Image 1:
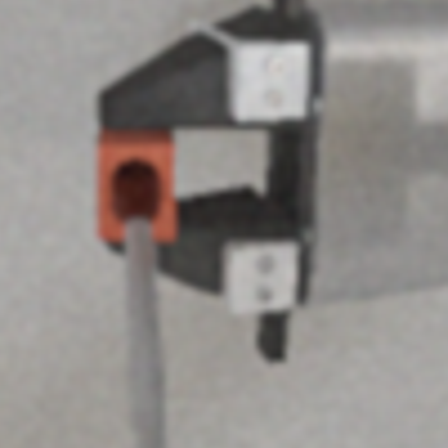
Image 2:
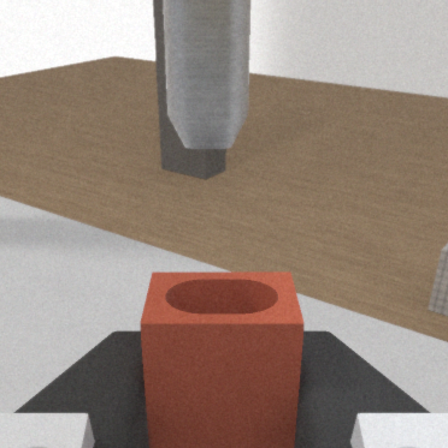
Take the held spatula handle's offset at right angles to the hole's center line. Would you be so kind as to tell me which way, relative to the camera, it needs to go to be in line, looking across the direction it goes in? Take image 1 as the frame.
Toward the camera
